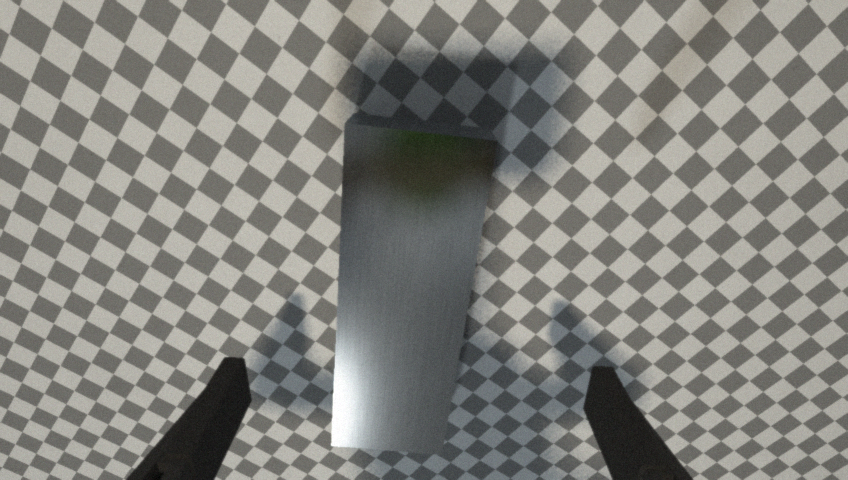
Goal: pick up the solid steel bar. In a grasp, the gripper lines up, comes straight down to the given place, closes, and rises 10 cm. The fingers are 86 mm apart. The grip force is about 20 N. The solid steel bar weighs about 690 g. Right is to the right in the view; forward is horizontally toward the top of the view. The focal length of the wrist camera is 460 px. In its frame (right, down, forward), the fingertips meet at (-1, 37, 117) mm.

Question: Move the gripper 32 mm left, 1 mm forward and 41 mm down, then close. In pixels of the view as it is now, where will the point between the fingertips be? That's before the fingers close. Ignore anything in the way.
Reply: (325, 295)

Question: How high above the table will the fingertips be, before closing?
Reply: 11 mm

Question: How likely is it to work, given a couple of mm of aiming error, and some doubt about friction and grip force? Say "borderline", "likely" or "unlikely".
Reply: unlikely
